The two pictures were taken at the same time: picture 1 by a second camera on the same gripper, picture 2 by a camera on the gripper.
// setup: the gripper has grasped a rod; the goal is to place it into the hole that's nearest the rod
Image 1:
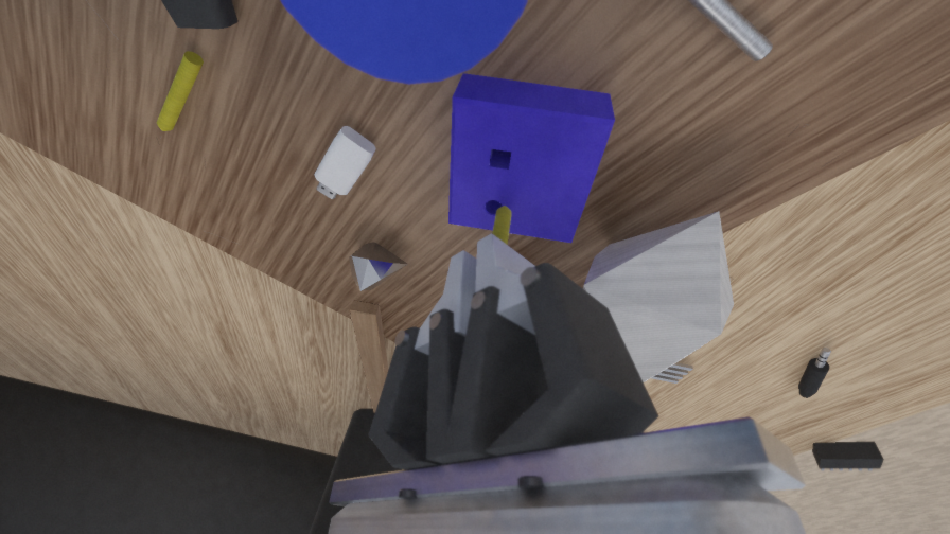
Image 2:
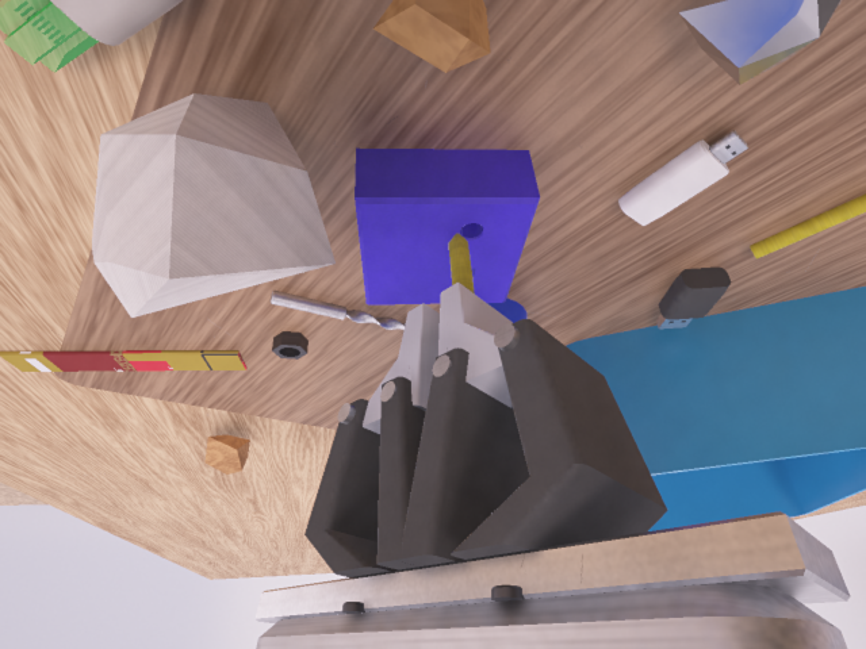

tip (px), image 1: (504, 207)
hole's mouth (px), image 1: (493, 207)
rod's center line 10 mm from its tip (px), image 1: (501, 225)
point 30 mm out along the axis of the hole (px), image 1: (481, 269)
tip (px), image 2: (457, 235)
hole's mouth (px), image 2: (472, 231)
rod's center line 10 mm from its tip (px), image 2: (460, 264)
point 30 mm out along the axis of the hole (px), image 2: (484, 327)
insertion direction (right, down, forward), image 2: [-0.06, -0.86, 0.51]
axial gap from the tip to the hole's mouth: 0.1 mm
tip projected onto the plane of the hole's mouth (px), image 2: (457, 234)
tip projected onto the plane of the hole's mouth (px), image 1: (504, 207)
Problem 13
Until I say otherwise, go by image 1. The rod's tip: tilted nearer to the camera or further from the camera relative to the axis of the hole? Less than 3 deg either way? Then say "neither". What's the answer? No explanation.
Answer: neither
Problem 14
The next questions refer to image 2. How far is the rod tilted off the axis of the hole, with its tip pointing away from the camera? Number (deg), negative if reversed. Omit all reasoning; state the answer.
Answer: 0
